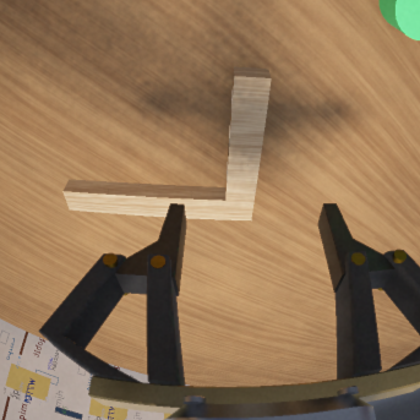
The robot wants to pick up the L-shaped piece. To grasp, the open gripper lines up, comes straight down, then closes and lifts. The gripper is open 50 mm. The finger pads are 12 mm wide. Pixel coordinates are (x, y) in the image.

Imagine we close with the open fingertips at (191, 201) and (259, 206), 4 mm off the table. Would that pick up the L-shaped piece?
No
